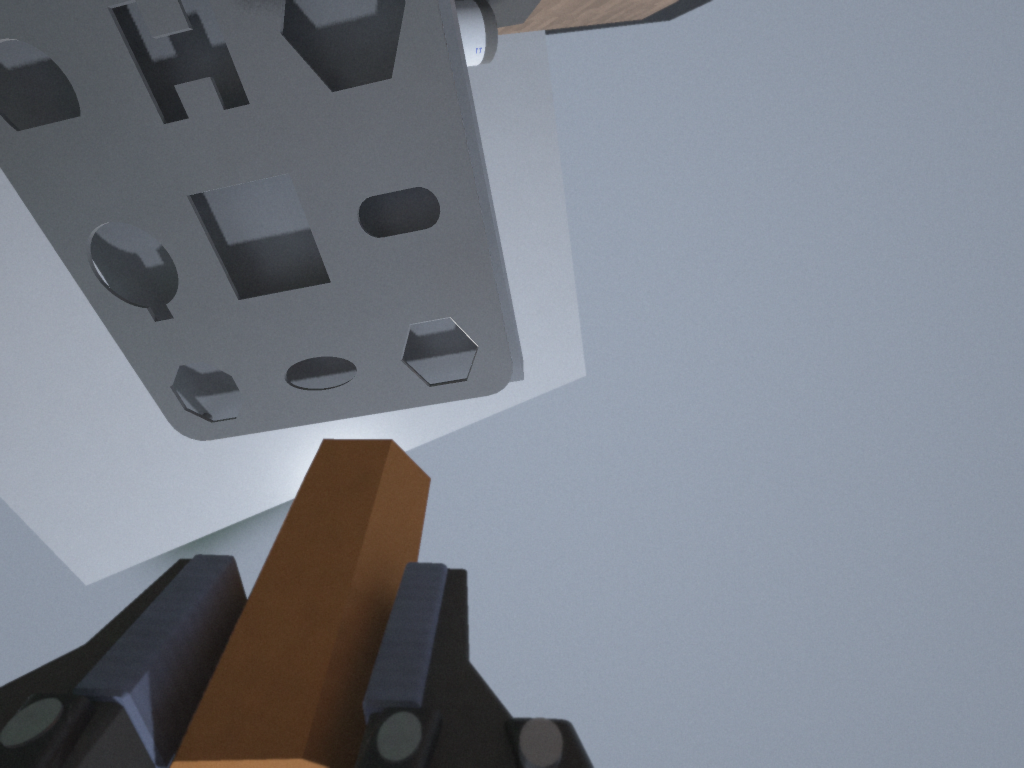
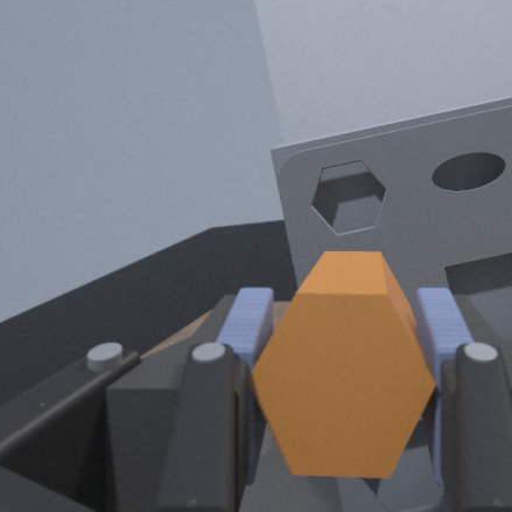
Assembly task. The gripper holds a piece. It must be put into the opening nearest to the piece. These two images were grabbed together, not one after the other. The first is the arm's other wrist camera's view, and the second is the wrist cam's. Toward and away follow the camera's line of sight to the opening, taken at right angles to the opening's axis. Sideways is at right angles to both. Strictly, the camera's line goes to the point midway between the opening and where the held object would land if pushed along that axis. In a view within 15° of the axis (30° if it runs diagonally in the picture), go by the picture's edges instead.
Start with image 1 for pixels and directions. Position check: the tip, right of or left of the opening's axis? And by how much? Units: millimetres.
left, 5.3 mm

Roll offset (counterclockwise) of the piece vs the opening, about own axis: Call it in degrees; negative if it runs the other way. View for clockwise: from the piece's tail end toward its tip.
-12

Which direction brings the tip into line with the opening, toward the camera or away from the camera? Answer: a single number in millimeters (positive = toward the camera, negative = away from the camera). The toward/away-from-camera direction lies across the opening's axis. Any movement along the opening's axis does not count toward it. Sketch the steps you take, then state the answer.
Tip at (367, 478), opening at (439, 353)
Gap along the axis ≈ 91.6 mm
Pushed straight in, it lands at (434, 331)
Its miss has a component of 17.9 px toward the camera
Scale that way ≈ 2.18 px/mm
Offset = 17.9 / 2.18 = 8.2 mm
=> -8.2

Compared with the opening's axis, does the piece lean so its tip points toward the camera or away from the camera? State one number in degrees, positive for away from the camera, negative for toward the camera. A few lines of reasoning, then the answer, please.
Tip at (367, 478)
30 mm back along its center line: (325, 614)
If it were straight, that would be at (313, 598)
The difference has a component of 14.3 px away from the camera
At about 3.73 px/mm, that's 14.3 / 3.73 = 3.8 mm
Its tail end leans asin(3.8 / 30) = 7° that way, so its tip points toward the camera
=> -7

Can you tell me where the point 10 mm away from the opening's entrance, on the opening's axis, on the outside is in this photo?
(435, 363)

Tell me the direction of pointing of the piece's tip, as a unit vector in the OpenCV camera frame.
[-0.02, -0.60, 0.80]

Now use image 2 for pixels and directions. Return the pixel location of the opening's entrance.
(349, 197)

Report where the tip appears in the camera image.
(352, 303)

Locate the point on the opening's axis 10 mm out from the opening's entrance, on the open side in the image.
(348, 202)

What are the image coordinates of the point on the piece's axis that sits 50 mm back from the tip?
(341, 376)

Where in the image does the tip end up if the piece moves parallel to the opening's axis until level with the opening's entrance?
(352, 220)

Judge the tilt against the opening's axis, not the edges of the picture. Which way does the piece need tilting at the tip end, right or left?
Left

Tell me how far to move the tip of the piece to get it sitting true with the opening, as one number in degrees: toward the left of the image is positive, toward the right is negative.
2°
